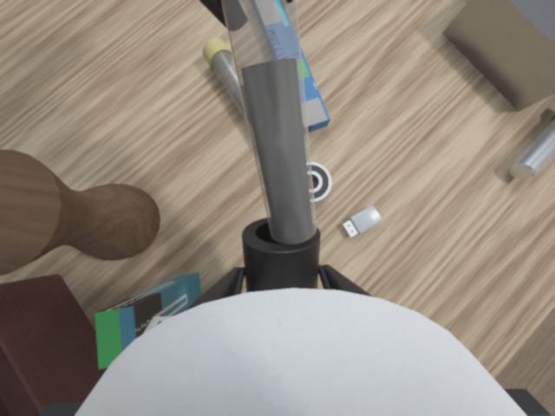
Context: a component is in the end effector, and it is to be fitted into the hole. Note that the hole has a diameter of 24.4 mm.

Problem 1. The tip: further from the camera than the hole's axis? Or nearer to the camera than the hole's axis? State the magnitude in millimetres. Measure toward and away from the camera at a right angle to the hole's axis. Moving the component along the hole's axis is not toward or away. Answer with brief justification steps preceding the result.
Tip at x=293, y=231, hole at x=281, y=231
Gap along the axis ≈ 2.0 mm
Pushed straight in, it lands at x=293, y=235
Its miss has a component of 4.2 px nearer to the camera
Scale that way ≈ 1.0 px/mm
Offset = 4.2 / 1.0 = 4.2 mm
=> 4.2 mm nearer
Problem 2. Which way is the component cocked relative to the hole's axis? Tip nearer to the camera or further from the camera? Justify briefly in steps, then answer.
If it were straight, the component would be seen about 63° from end-on
It's seen about 55° from end-on
Its rear end leans 63 - 55 = 8° nearer to the camera, so its tip points further from the camera
=> further
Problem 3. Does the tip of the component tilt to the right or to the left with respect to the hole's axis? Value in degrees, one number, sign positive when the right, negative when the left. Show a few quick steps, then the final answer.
Tip at x=293, y=231
50 mm back along its center line: x=275, y=112
If it were straight, that would be at x=294, y=110
The difference has a component of 18.9 px to the left
At about 2.81 px/mm, that's 18.9 / 2.81 = 6.7 mm
Its rear end leans asin(6.7 / 50) = 8° that way, so its tip points to the right
=> 8
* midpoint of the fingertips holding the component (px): x=265, y=13
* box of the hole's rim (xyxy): [255, 220, 306, 244]
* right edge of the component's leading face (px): x=314, y=229
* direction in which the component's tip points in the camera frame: [0.16, 0.86, 0.48]
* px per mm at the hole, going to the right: 2.1
